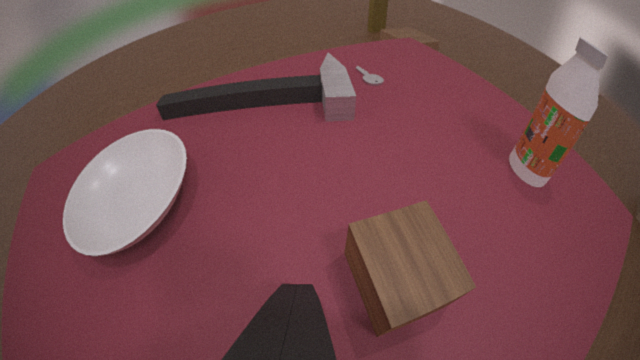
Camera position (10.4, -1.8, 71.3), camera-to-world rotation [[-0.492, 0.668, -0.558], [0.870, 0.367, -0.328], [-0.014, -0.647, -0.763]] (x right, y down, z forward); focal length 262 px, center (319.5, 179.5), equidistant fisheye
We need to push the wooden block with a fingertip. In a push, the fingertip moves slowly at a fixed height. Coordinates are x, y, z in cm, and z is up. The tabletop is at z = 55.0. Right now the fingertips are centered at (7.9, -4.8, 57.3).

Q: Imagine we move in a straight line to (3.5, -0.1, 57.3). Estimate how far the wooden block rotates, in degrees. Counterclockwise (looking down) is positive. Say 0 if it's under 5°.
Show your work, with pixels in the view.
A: The push goes from (298, 296) to (408, 268).
In the view, it goes mostly right.
The center of mass is at (403, 270).
The push's line passes through the center of mass.
Pushing right, through the center of mass, slides it with almost no turn.
Answer: 0

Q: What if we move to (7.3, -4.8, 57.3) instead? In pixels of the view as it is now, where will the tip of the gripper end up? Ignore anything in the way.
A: (304, 288)

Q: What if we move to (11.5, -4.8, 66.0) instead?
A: (175, 322)

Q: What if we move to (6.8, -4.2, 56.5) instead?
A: (319, 290)

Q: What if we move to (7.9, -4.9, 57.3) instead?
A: (296, 296)

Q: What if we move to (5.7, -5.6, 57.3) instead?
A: (307, 258)
